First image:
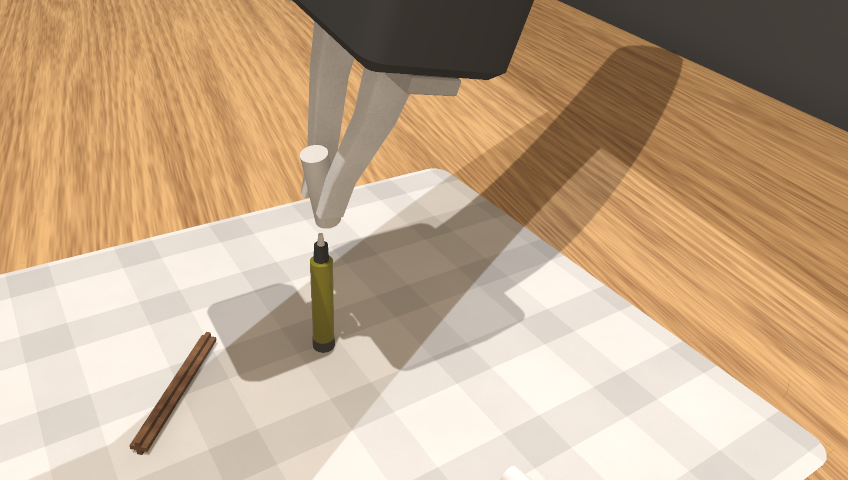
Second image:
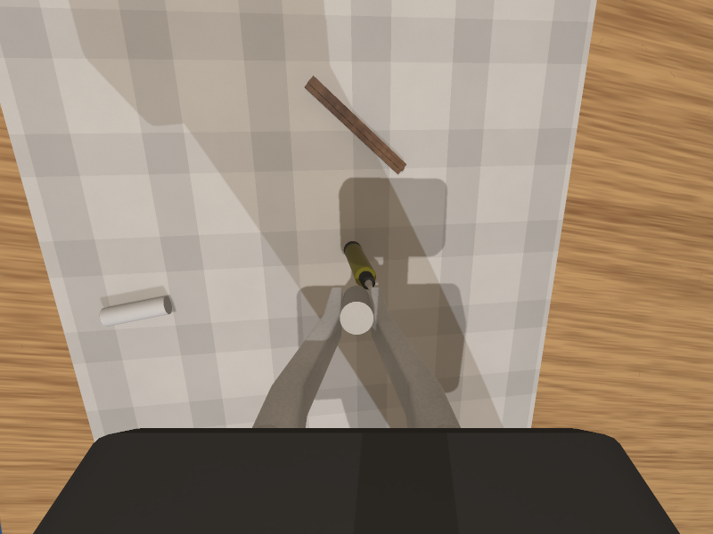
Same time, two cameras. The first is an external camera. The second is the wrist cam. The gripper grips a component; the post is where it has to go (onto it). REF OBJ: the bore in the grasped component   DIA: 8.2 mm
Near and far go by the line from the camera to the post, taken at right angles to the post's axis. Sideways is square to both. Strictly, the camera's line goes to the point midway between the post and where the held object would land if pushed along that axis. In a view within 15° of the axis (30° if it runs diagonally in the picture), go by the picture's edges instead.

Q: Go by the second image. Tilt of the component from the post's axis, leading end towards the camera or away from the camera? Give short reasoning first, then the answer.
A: If it were straight, the component would be seen about 24° from end-on
It's seen about 10° from end-on
Its back end leans 24 - 10 = 14° towards the camera, so its leading end points away from the camera
So: away
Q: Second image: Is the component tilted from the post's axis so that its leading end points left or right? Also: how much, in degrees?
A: right, 2°
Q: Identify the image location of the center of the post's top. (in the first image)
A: (320, 234)
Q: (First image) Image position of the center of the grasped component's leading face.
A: (328, 220)
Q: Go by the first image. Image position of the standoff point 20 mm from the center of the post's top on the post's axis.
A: (319, 194)
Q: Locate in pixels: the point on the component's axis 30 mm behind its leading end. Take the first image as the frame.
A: (316, 165)
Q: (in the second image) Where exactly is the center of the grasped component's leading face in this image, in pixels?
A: (356, 298)
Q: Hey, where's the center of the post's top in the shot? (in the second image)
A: (370, 287)
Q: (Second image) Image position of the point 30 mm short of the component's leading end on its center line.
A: (356, 314)
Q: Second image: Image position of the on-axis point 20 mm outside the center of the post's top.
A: (378, 305)
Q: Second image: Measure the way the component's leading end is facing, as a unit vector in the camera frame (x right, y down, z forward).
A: [0.00, -0.10, 1.00]
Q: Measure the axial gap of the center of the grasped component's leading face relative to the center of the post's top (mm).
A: 11.6 mm
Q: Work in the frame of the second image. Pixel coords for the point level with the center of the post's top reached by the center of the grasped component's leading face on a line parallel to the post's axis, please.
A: (352, 288)
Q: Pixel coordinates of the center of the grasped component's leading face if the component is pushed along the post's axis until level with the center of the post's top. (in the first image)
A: (328, 242)
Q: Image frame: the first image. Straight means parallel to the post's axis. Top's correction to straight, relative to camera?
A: 12° away from the camera.
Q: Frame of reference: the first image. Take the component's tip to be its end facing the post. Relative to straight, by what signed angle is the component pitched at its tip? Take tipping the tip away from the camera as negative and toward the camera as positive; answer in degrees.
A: -12°
